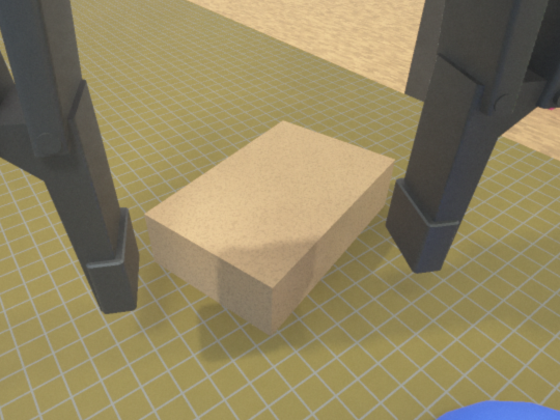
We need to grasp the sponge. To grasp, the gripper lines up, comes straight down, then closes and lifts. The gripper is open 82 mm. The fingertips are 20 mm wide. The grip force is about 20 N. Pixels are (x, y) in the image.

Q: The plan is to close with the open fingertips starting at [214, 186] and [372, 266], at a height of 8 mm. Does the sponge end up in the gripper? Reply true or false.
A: true
